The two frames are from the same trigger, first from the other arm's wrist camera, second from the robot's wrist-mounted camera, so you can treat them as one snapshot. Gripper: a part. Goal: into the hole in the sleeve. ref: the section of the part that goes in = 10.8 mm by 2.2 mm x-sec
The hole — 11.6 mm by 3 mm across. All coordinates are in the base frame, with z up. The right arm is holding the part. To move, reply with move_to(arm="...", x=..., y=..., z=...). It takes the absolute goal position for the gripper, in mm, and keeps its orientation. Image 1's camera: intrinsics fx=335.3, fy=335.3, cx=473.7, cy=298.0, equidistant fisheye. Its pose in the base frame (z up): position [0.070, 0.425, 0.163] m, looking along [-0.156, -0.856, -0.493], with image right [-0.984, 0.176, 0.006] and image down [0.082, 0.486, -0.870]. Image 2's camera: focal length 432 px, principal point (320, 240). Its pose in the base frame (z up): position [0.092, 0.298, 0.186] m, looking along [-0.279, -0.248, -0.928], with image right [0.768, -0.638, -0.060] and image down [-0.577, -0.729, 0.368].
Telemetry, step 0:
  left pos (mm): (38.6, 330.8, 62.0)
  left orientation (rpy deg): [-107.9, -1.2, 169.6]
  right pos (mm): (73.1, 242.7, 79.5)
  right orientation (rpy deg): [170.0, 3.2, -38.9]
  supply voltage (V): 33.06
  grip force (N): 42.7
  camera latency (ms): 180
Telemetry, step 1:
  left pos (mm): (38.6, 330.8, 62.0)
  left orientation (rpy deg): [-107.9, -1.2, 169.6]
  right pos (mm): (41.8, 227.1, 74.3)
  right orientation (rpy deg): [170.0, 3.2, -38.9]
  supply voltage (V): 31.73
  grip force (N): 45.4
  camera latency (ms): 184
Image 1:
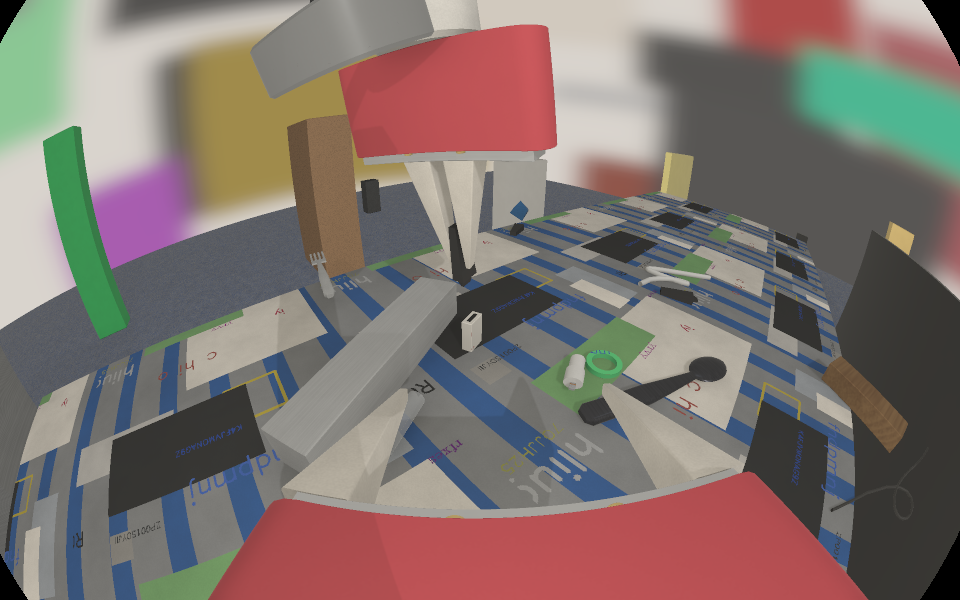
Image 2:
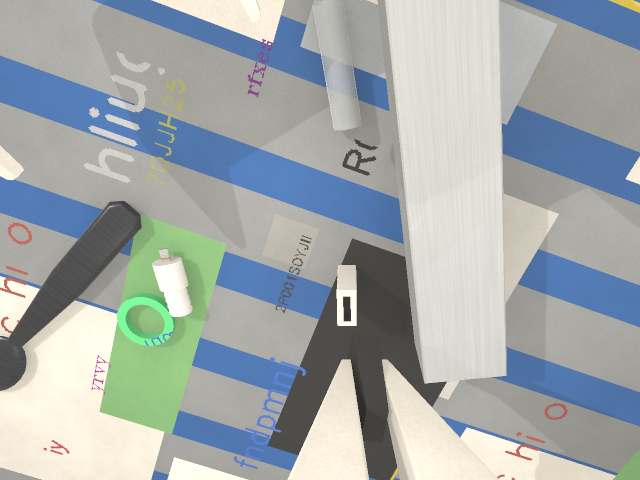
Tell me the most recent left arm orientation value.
[-107.9, -1.2, 169.6]

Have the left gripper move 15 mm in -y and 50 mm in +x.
move_to(arm="left", x=88.6, y=315.8, z=62.0)
